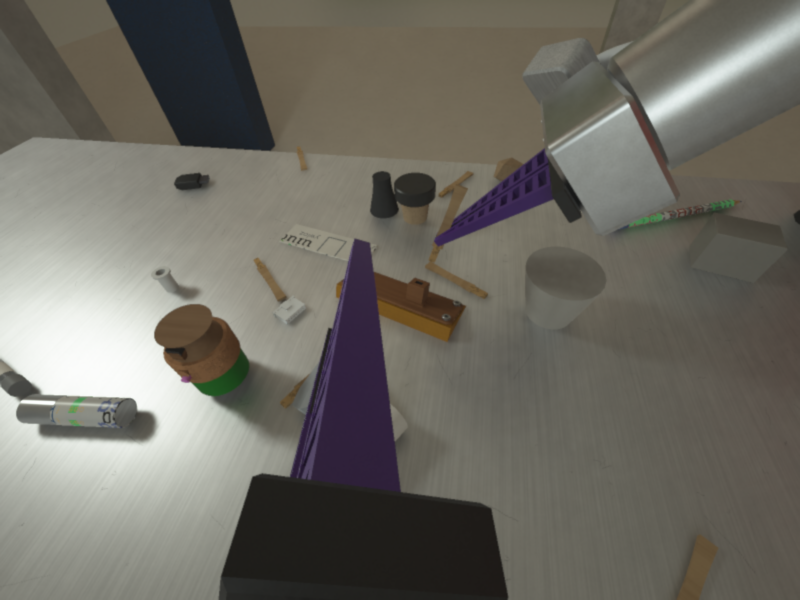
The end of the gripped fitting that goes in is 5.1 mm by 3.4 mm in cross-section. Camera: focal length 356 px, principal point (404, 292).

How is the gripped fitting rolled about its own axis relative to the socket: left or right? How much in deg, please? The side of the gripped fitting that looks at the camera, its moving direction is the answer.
Hard to tell from this view: somewhere between 40° left and 28° right. A closer look or another angle would help.
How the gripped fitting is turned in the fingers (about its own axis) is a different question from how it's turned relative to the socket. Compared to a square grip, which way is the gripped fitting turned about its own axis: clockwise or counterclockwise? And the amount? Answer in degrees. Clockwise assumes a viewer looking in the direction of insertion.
Hard to tell from this view: somewhere between 51° clockwise and 17° counterclockwise. A closer look or another angle would help.
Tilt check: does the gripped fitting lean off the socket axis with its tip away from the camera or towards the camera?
Away
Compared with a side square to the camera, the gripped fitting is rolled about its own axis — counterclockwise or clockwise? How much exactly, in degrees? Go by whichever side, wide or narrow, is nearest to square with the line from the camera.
Unclear from this view: probably between 43° clockwise and 25° counterclockwise. I'd look again from closer, or from another side.
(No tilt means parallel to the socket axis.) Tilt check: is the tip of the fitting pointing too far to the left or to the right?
left
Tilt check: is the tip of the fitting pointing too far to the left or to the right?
left
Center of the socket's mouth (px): (419, 282)
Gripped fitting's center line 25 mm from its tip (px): (442, 233)
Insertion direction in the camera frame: [-0.12, 0.85, 0.52]
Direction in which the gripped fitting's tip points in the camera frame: [-0.26, 0.69, 0.67]
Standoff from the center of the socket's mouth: 21 mm
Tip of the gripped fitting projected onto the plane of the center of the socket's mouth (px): (427, 284)
